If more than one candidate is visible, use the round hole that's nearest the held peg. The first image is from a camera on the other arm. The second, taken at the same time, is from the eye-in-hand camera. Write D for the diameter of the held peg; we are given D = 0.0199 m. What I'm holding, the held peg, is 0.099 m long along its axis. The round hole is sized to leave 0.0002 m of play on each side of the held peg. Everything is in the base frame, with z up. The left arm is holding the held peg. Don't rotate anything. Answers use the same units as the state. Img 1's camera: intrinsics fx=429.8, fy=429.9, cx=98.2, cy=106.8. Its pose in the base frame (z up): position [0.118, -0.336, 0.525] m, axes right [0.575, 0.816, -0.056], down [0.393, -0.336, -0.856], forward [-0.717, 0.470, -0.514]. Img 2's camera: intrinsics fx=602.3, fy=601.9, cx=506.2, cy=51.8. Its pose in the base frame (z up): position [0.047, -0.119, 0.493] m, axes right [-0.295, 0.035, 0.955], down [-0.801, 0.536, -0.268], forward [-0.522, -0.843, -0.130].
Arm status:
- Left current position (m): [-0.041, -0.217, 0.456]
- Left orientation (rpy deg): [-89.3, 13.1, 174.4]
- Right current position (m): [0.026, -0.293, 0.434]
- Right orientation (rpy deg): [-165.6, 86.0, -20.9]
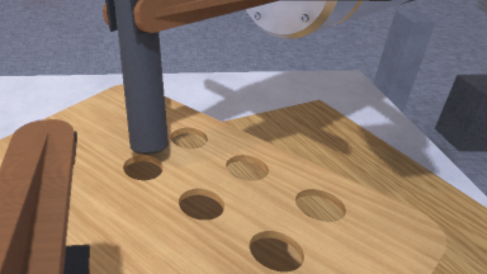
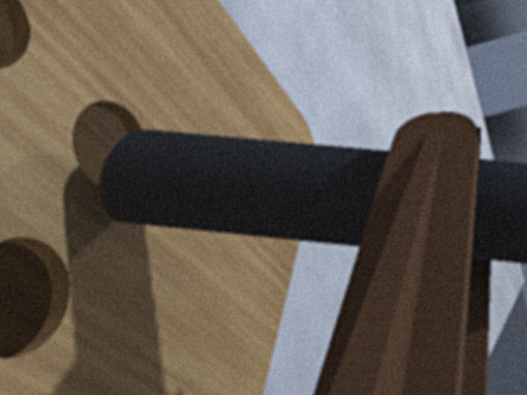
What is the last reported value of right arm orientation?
[-165.6, 86.0, -20.9]
